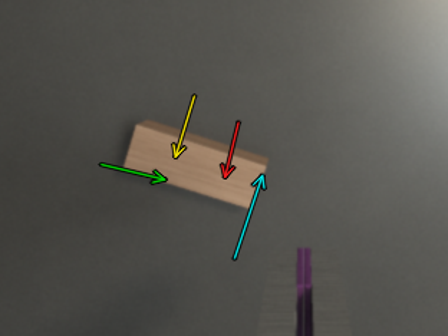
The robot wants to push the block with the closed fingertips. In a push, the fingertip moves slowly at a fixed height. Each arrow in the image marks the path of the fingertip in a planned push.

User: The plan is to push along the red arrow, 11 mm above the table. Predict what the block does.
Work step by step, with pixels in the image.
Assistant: The push goes from (238, 122) to (225, 177).
In the image, it goes mostly down.
The center of mass is at (199, 163).
The push's line passes right of the center of mass.
Pushing down, right of the center of mass, turns it clockwise.
Answer: It slides, and turns clockwise by about 35° (seen from above).
